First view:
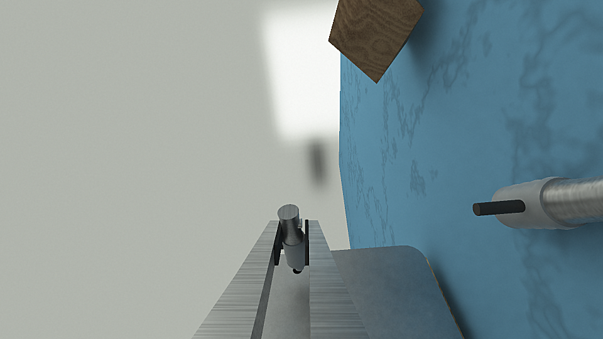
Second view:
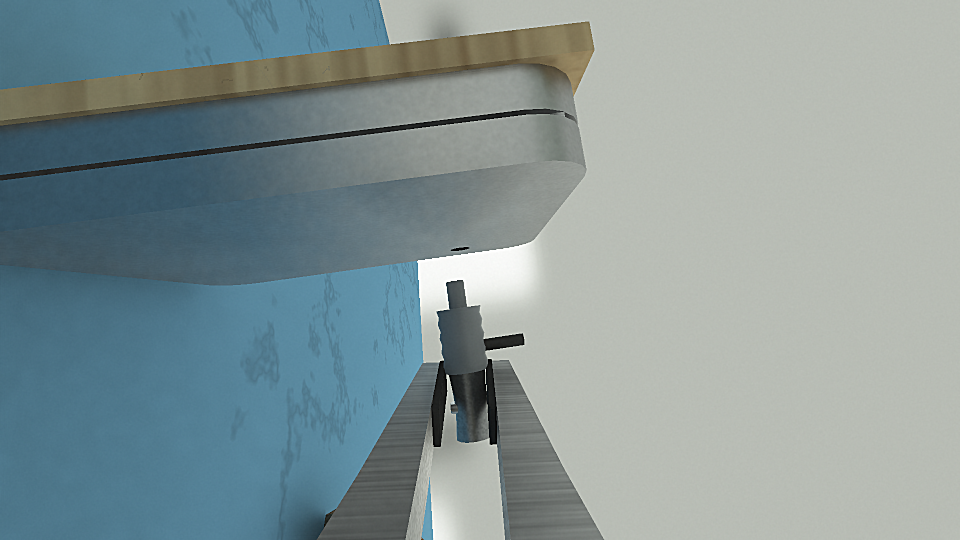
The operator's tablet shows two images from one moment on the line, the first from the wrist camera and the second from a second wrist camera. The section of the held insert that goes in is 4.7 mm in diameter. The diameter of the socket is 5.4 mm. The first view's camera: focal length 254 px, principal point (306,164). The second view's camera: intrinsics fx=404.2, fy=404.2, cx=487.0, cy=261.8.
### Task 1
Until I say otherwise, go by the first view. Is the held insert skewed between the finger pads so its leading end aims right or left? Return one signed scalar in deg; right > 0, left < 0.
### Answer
6.5

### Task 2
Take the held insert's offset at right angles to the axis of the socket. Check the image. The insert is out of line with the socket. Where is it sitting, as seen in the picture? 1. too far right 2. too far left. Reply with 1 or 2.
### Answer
1

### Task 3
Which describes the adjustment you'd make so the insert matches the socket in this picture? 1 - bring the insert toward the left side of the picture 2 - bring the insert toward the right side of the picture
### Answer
1

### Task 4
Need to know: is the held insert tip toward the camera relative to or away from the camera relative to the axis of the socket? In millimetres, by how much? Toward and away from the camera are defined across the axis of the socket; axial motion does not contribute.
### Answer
toward, 6 mm

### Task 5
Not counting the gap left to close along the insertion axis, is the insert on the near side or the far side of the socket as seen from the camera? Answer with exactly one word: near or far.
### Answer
near
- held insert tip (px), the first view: (299,267)
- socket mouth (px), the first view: (297,269)
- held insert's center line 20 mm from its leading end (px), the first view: (294,241)
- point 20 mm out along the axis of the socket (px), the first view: (292,245)
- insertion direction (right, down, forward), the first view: [0.11, 0.83, 0.54]
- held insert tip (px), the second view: (454,281)
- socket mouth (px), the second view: (460,249)
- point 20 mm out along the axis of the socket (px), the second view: (470,320)
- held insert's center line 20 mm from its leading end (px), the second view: (465,358)
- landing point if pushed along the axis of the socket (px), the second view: (450,247)
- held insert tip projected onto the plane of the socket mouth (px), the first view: (301,277)
